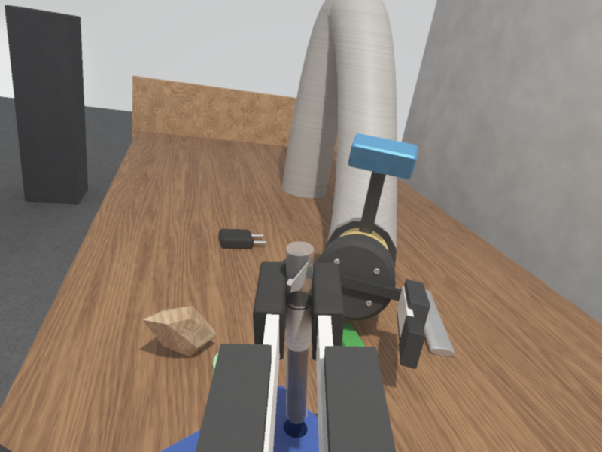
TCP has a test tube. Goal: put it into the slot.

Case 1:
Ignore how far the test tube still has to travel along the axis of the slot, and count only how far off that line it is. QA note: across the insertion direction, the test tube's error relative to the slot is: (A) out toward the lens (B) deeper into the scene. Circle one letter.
B

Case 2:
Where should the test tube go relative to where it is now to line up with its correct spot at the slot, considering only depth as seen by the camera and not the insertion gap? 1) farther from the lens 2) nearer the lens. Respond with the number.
2

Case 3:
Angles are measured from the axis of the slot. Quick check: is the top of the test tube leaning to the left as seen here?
Yes.

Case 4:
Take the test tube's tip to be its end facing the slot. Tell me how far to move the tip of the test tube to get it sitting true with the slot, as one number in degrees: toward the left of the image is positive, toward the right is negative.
7°

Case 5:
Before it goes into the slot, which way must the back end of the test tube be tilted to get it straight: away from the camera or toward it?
The back end must be tilted 8° away from the camera.

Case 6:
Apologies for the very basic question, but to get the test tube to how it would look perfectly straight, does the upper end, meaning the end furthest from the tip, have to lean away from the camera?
Yes

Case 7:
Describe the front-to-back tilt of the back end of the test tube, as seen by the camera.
Leaning toward the camera
